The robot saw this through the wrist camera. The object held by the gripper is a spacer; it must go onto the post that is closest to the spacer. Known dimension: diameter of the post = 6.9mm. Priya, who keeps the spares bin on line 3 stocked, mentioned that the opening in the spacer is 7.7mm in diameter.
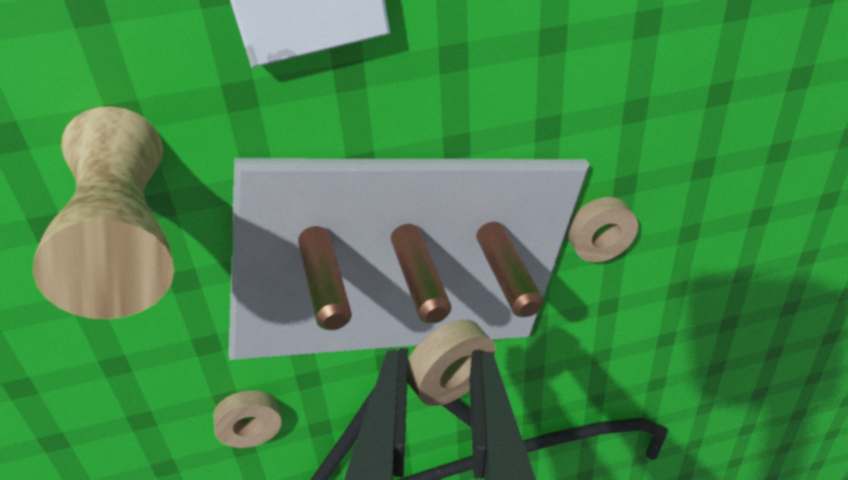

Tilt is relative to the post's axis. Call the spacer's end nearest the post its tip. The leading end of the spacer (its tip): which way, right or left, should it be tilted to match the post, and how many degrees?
Right, 16°
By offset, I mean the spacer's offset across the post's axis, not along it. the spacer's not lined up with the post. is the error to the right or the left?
to the left
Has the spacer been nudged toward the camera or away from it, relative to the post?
Toward it
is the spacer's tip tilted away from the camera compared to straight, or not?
no
